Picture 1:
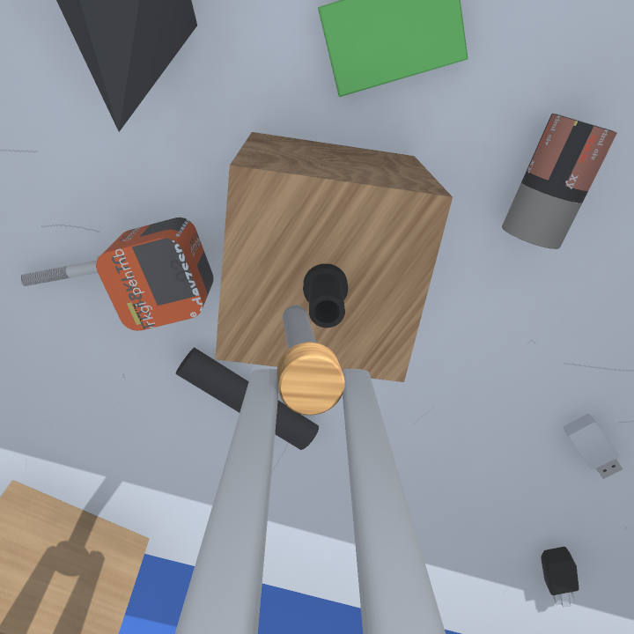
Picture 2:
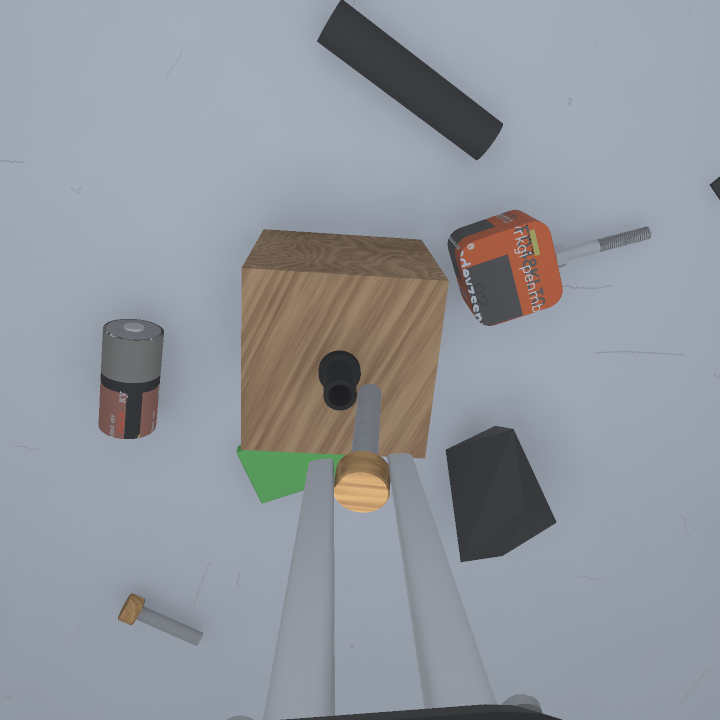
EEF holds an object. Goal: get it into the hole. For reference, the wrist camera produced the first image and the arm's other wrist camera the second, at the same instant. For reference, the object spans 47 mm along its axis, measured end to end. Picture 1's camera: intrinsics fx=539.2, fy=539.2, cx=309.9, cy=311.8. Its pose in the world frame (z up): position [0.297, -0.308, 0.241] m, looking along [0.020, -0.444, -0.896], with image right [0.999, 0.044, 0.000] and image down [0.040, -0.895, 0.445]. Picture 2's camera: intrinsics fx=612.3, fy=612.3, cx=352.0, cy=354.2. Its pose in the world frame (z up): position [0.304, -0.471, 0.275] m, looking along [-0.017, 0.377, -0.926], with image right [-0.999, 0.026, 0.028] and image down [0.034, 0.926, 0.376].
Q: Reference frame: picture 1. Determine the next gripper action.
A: Tilt the object's back end 6° left and 7° away from the camera, pivoting on its tip. Move the object 9.8 mm right and 0.8 mm towards the camera. Then slide it straight in.
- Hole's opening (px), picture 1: (327,311)
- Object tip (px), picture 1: (295,317)
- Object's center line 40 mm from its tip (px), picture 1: (308,373)
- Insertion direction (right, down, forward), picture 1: [0.00, -0.44, 0.90]
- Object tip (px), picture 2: (369,393)
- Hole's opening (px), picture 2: (340,395)
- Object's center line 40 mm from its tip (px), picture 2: (362,475)
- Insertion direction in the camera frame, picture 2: [-0.03, -0.38, 0.93]
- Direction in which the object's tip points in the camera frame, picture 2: [0.07, -0.50, 0.86]
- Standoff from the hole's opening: 1.9 mm
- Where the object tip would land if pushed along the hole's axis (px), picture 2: (369,391)
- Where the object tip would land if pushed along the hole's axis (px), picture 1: (295,314)

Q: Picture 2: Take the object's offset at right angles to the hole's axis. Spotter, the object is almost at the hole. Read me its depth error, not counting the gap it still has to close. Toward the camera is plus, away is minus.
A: +0.8 mm

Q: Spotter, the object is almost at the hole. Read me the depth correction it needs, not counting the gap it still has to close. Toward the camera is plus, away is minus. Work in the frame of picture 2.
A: -0.8 mm
